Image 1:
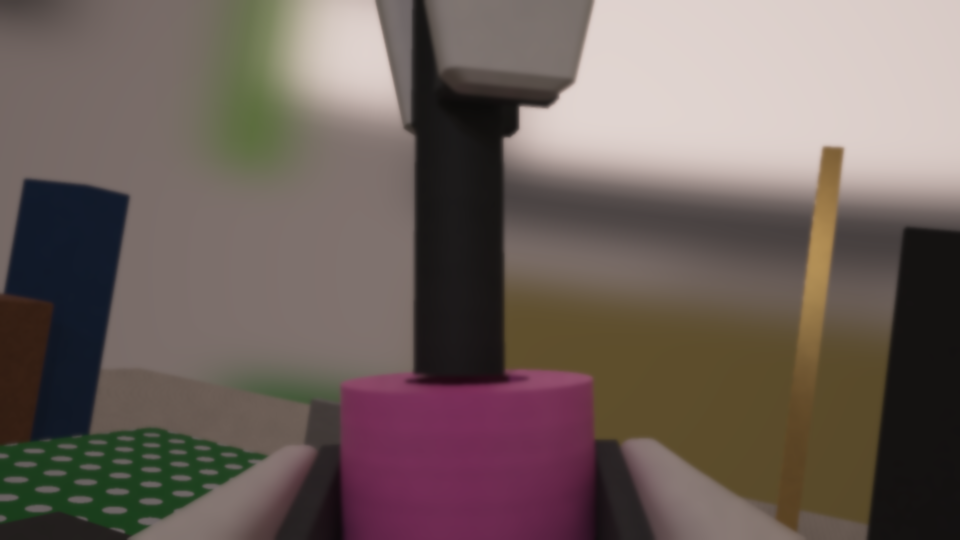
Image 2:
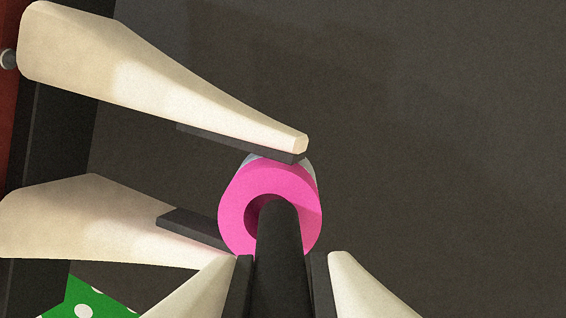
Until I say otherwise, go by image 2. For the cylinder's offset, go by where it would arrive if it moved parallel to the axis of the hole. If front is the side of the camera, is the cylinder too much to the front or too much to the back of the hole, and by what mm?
Too much to the front, 0.6 mm.
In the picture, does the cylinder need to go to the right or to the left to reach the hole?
It needs to go to the left.
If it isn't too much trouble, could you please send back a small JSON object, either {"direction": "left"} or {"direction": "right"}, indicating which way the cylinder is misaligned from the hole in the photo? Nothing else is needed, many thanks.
{"direction": "right"}
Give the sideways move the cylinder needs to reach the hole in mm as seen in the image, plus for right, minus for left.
-1.8 mm
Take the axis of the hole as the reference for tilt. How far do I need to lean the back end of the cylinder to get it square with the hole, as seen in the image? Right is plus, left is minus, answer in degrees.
-3°
